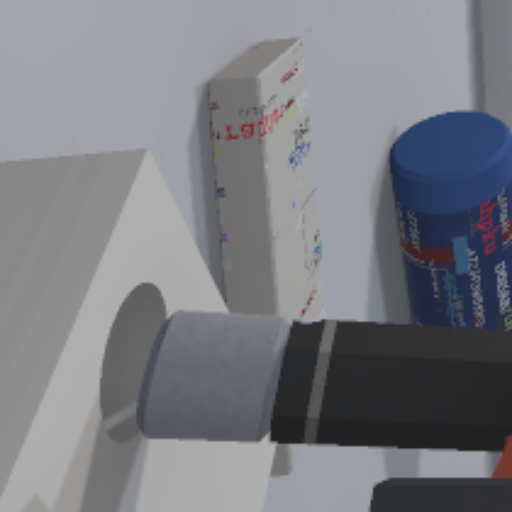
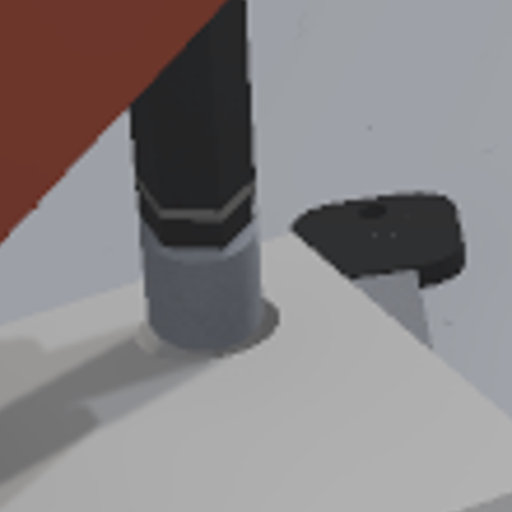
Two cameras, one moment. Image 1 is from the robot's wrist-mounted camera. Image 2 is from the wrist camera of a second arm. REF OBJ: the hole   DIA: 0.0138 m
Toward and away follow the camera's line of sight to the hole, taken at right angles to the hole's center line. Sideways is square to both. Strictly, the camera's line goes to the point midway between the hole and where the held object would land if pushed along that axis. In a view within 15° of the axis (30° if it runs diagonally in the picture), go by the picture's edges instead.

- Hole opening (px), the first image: (136, 359)
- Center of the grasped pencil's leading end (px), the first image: (152, 371)
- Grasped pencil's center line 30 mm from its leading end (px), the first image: (452, 387)
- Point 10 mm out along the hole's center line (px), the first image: (237, 349)
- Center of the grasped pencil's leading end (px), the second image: (205, 319)
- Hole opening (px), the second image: (208, 326)
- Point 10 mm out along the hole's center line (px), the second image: (190, 228)
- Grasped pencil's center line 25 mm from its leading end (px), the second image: (189, 101)
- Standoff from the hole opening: 1 mm
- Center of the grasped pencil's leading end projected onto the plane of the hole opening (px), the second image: (208, 333)
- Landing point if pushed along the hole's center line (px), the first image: (138, 372)
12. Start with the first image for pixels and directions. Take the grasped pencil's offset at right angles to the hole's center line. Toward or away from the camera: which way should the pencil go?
Toward the camera
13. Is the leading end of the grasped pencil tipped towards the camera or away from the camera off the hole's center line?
Towards
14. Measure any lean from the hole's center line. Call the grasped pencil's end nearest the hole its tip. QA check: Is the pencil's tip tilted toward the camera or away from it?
The tip is tilted 14° toward the camera.
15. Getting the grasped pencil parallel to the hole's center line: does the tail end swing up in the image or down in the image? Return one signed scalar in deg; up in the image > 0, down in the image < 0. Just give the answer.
8
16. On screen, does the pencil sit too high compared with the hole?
No
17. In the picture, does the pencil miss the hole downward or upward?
It misses downward in the picture.
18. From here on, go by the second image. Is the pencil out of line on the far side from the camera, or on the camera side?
On the camera side, 1 mm.
